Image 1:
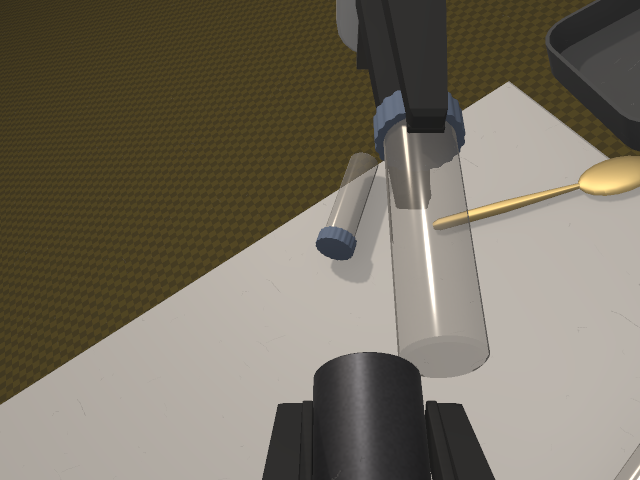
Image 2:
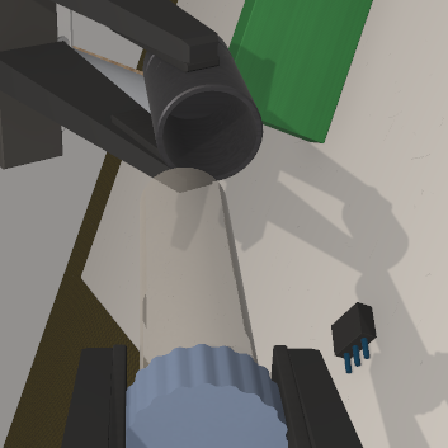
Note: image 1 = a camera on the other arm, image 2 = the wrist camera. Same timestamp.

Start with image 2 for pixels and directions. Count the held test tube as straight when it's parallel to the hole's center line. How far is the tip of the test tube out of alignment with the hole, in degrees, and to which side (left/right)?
4 degrees, right
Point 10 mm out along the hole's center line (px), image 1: (365, 339)
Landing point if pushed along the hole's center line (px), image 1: (444, 365)
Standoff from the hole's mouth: 1.1 mm
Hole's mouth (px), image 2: (209, 135)
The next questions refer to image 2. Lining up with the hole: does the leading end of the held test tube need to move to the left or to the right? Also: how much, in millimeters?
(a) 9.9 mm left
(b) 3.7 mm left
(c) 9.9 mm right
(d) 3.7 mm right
c
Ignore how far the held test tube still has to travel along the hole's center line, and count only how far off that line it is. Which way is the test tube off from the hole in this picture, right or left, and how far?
Left, 9.9 mm
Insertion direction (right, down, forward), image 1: [0.00, 0.77, -0.64]
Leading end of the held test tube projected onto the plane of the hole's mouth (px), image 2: (182, 201)
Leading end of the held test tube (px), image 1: (444, 360)
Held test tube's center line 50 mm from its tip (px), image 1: (424, 186)
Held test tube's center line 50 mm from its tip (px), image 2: (196, 343)
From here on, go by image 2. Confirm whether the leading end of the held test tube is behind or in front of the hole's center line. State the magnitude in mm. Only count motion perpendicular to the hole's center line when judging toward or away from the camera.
Behind, 14.6 mm
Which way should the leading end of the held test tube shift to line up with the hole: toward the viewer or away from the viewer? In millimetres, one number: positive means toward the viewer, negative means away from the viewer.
14.6
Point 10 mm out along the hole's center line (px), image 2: (216, 154)
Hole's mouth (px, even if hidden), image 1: (366, 378)
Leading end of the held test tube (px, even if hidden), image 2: (183, 204)
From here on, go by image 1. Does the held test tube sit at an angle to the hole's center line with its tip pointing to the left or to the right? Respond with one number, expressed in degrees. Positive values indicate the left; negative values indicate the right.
1
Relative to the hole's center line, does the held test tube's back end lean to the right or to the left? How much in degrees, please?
Right, 1 degree
